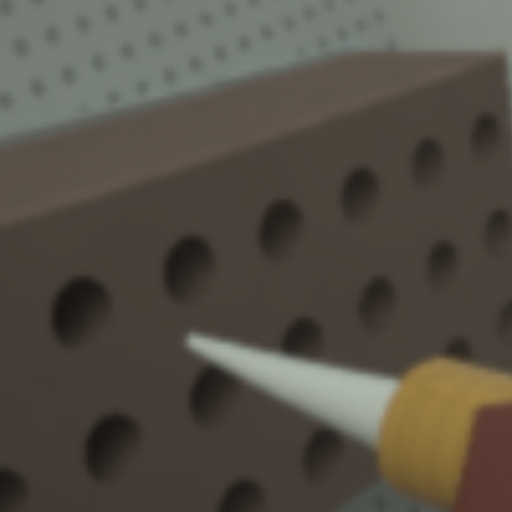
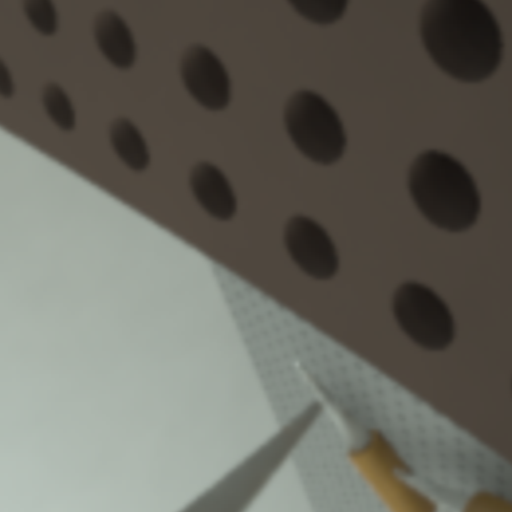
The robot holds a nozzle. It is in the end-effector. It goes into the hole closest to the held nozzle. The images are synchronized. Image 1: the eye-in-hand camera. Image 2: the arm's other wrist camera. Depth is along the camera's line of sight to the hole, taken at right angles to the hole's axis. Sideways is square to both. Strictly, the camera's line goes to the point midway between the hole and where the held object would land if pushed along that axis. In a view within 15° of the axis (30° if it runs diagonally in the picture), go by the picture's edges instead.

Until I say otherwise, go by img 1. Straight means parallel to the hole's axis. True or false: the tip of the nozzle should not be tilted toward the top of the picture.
True
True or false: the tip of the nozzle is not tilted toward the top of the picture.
False
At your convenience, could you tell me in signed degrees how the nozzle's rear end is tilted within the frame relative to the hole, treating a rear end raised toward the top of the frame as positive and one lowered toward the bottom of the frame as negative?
-5.4°
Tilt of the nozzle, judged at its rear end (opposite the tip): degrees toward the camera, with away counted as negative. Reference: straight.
5.3°
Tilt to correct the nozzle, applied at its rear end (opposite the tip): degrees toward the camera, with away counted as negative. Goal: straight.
-5.3°
